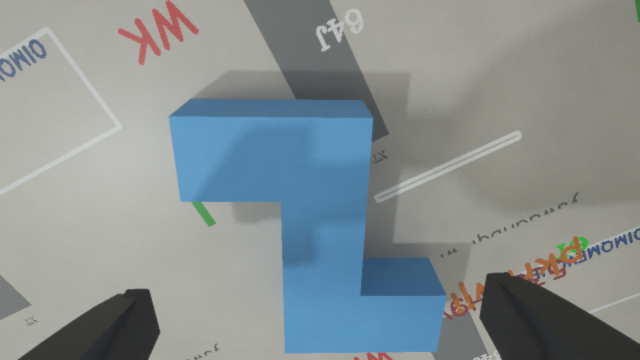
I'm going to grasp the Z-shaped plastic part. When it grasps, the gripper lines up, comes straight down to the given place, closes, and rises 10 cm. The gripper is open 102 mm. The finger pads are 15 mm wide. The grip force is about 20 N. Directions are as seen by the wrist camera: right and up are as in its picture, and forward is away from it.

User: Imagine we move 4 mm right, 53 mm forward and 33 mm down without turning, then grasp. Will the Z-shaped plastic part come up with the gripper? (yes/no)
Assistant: no

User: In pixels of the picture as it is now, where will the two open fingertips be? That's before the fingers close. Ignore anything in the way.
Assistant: (213, 346) and (441, 335)

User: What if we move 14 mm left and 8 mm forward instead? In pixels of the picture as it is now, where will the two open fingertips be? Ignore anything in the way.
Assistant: (123, 302) and (430, 288)
